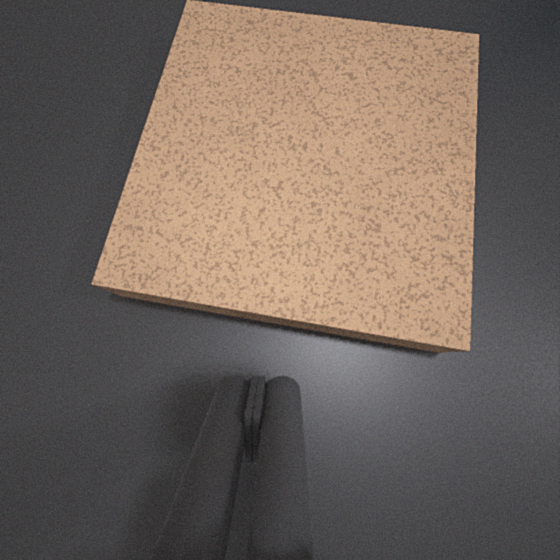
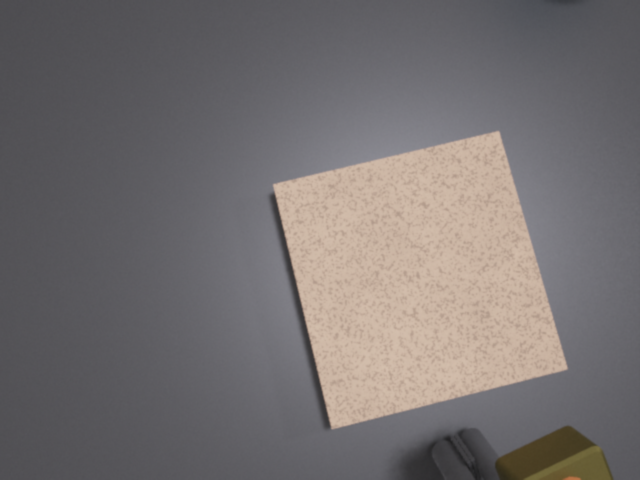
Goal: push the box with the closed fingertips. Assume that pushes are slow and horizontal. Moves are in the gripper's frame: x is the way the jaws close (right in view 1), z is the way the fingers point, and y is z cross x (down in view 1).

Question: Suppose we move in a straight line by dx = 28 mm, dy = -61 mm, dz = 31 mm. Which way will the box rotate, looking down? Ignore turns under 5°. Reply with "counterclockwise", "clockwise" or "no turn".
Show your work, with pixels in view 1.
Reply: The push goes from [259, 395] to [326, 230].
In view 1, it goes mostly up.
The center of mass is at [303, 162].
The push's line passes right of the center of mass.
Pushing up, right of the center of mass, turns it counterclockwise.
Answer: counterclockwise
